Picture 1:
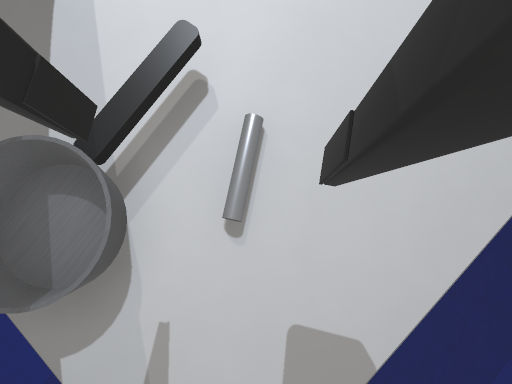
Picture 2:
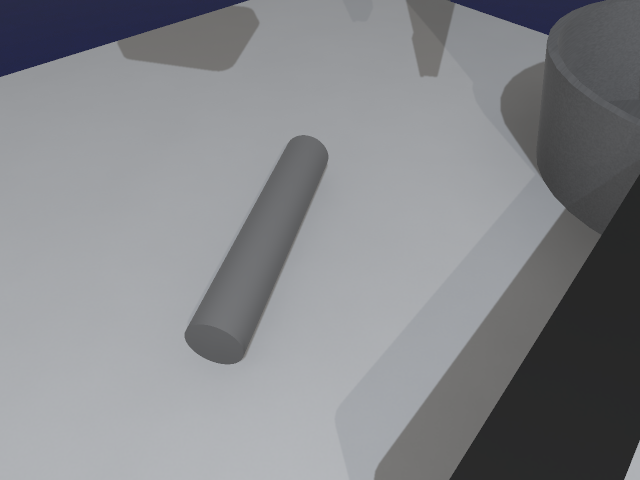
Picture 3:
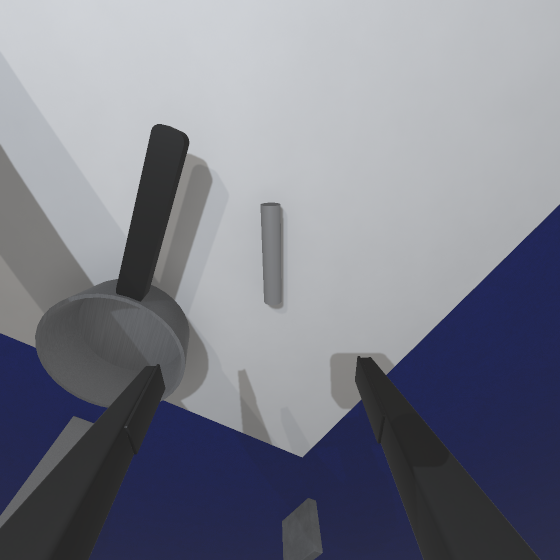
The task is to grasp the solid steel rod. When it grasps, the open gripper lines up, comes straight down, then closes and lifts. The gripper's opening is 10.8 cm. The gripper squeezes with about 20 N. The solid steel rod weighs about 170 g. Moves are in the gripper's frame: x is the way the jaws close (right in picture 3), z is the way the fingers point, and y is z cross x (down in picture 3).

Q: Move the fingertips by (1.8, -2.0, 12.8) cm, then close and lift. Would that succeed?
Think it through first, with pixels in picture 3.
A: Open fingertips: (224, 260) and (339, 256)
Their height above the table: 0.5 cm
Way in: clear.
The fingers overlap it by 1.2 cm from their tips.
Width at the pads: 1.7 cm
Once gripped, the pads press on it head-on.
Weight: about 170 g
Center of mass: (271, 256), 0.4 cm horizontally from the middle of where it's gripped
The pads can hold that.
Answer: Yes

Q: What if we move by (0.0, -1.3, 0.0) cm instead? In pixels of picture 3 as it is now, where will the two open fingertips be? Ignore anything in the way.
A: (158, 358) and (357, 350)

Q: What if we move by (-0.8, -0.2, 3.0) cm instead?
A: (164, 342) and (331, 335)

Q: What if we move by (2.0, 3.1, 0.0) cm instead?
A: (207, 414) and (384, 407)

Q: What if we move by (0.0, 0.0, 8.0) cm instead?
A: (196, 305) and (329, 300)

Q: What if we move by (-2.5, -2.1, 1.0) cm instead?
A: (117, 335) and (310, 327)

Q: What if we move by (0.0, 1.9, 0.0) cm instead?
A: (169, 401) and (353, 393)

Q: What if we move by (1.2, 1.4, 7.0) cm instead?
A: (210, 326) and (345, 321)

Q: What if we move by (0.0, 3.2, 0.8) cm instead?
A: (176, 407) and (348, 400)
